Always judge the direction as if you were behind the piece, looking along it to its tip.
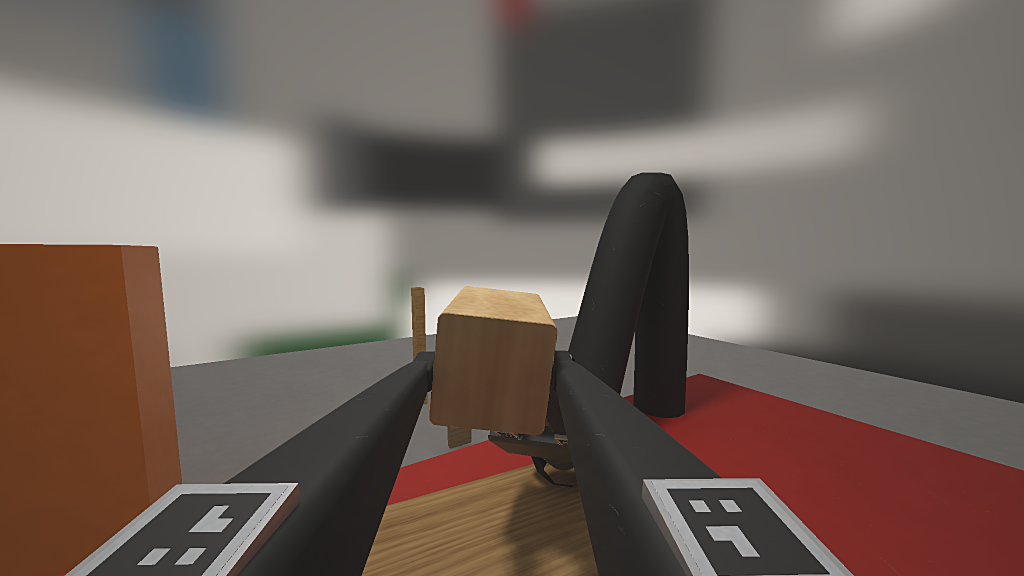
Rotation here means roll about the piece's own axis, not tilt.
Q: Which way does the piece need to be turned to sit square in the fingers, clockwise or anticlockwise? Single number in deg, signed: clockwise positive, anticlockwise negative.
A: -7
